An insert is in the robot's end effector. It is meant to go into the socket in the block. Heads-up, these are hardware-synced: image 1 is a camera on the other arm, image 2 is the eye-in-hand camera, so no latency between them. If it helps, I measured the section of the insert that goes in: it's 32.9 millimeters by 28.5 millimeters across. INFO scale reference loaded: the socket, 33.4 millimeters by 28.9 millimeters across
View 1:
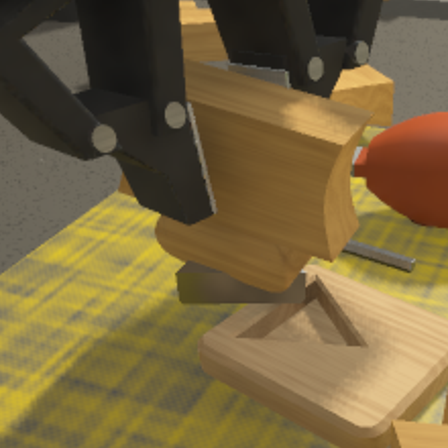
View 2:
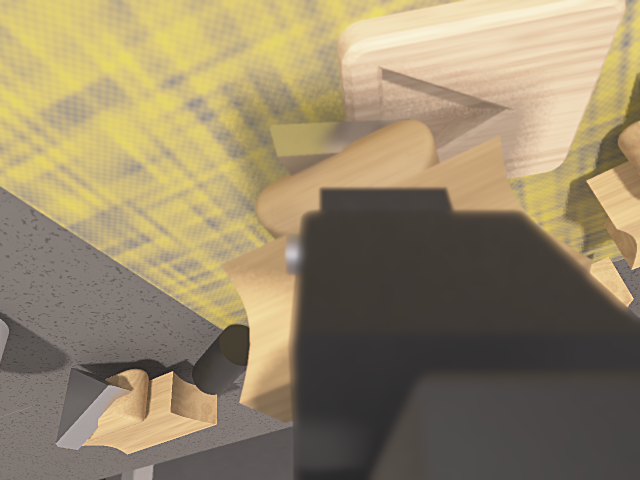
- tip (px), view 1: (242, 282)
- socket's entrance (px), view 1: (304, 317)
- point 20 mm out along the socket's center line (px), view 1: (300, 250)
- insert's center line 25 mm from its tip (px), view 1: (239, 201)
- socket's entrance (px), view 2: (425, 127)
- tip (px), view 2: (336, 153)
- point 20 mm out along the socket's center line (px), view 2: (449, 189)
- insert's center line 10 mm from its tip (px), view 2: (348, 183)
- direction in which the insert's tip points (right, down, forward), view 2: [-0.24, -0.77, 0.59]
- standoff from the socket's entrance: 2.7 mm
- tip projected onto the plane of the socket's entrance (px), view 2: (335, 145)
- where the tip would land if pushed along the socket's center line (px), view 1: (243, 290)
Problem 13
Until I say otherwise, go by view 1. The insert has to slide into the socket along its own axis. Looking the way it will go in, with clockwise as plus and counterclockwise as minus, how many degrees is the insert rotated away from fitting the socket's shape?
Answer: -15°
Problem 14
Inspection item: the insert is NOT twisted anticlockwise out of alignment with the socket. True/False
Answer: False
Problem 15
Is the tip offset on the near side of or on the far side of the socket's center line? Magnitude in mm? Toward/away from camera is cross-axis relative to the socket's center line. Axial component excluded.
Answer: 14.6 mm to the far side
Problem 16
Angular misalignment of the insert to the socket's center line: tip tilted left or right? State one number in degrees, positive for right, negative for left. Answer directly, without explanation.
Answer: -5
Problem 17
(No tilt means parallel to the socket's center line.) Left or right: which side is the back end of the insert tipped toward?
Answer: Right
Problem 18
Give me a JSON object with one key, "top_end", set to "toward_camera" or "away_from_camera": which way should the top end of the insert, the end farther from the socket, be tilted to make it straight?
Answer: {"top_end": "away_from_camera"}
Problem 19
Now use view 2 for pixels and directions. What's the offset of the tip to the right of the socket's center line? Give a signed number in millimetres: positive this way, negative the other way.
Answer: -21.2
